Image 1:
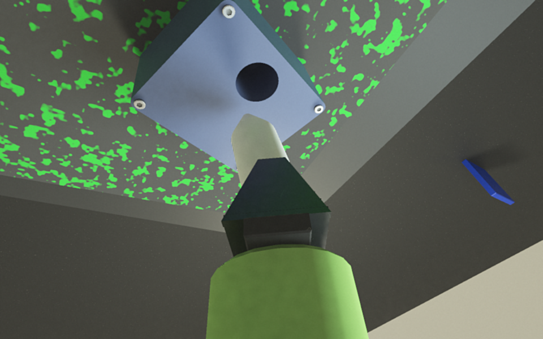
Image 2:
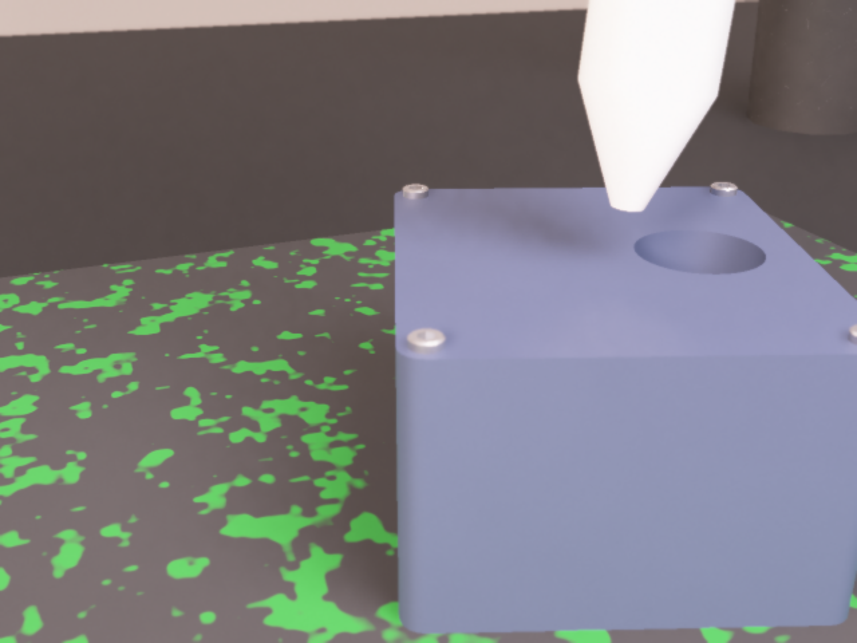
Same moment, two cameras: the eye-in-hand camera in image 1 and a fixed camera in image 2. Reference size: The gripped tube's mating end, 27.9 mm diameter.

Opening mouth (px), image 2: [699, 251]
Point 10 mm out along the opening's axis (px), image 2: [703, 207]
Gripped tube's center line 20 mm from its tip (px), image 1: [252, 134]
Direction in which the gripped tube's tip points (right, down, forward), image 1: [-0.24, -0.63, 0.74]
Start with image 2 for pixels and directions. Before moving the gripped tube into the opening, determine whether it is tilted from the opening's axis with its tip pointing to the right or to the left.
Left
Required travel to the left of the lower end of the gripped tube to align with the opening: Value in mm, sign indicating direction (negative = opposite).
-16.0
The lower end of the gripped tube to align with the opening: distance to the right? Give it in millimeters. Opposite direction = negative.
16.0
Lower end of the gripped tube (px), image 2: [627, 206]
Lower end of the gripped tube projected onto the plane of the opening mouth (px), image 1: [244, 107]
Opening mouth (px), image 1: [257, 83]
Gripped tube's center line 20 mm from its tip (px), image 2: [642, 111]
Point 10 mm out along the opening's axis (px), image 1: [259, 91]
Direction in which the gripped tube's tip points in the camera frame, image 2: [-0.10, 0.94, 0.33]
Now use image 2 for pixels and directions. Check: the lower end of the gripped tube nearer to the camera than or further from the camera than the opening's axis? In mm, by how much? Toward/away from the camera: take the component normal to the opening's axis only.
Nearer, 12.0 mm
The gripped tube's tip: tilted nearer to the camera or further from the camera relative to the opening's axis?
Nearer
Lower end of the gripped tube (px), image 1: [247, 118]
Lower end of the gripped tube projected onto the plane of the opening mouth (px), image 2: [622, 263]
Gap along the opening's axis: 12.7 mm
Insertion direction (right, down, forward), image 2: [0.00, 0.92, 0.40]
